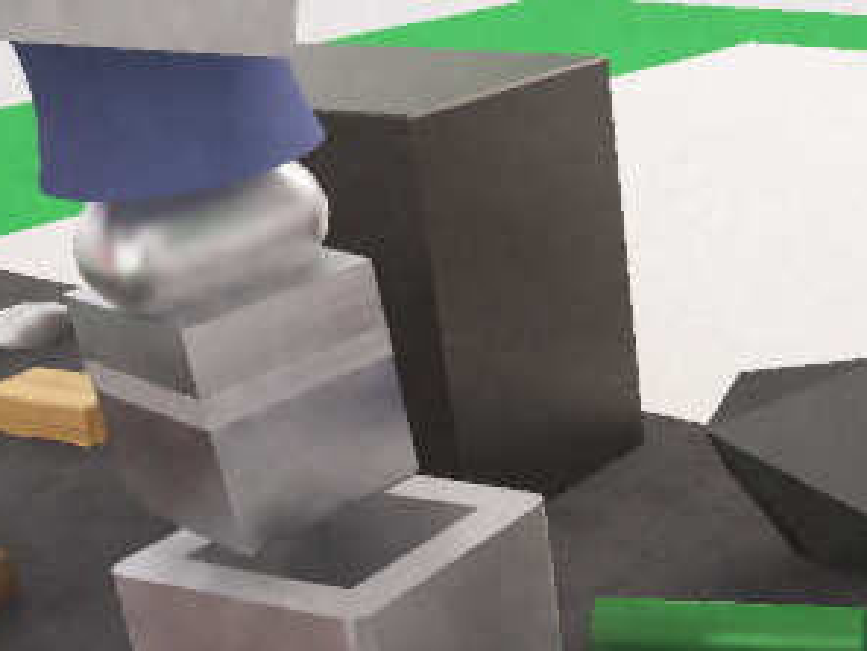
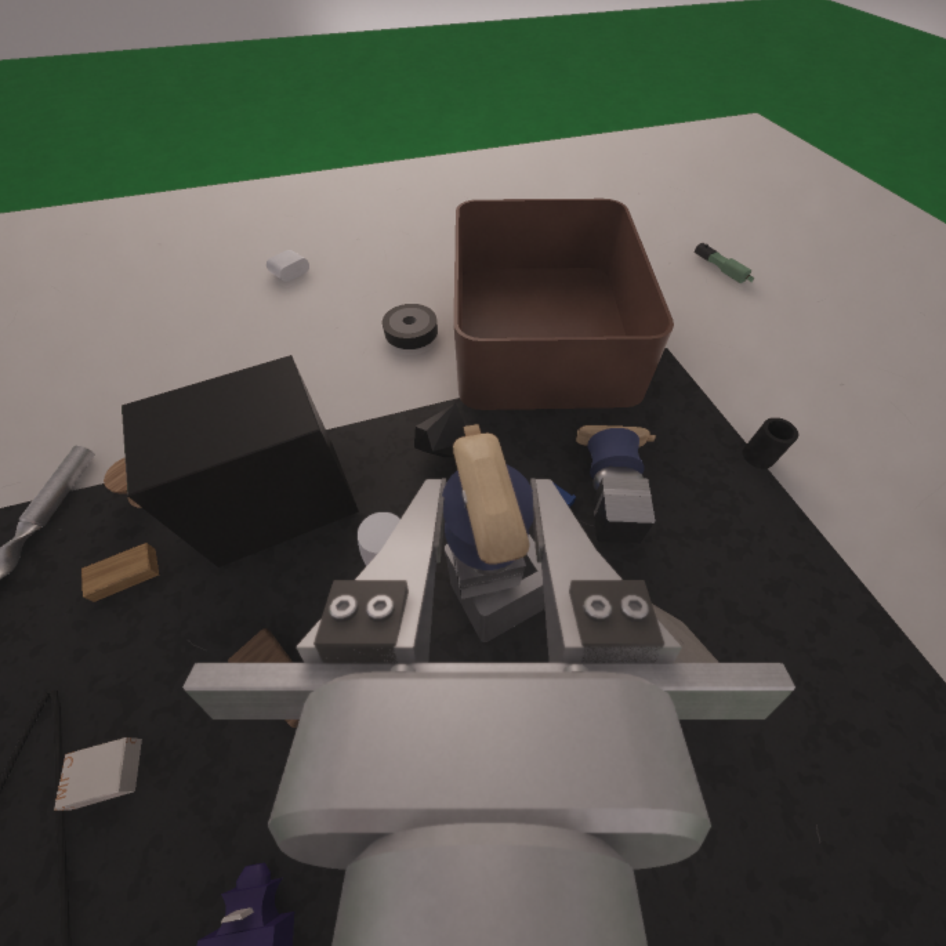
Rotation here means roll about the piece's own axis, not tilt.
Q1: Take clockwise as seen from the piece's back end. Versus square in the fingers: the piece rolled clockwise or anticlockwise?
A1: anticlockwise
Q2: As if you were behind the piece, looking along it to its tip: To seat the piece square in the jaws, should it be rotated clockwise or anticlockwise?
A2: clockwise
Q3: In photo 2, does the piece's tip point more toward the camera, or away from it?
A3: away
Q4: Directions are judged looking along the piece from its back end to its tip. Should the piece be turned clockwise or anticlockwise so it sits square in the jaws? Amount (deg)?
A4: clockwise, 13 deg
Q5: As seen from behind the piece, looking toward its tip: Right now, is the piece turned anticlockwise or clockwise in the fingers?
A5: anticlockwise
